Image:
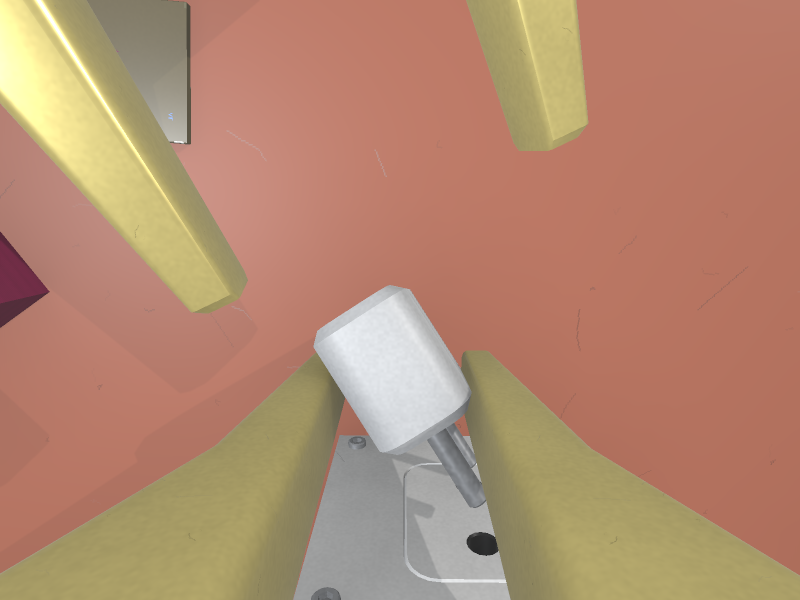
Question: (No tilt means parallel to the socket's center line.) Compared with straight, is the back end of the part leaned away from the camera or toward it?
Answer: Away from the camera
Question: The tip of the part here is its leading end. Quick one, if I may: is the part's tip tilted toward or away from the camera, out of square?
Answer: Toward
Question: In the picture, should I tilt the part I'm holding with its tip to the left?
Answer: Yes
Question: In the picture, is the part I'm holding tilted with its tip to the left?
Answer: No
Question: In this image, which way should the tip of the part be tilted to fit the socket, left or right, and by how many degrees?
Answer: Left, 34 degrees
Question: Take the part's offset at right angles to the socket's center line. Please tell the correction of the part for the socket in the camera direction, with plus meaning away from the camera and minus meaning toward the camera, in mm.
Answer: -2.9 mm
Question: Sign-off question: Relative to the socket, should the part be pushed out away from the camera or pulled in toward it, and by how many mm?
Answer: In toward the camera, 2.9 mm
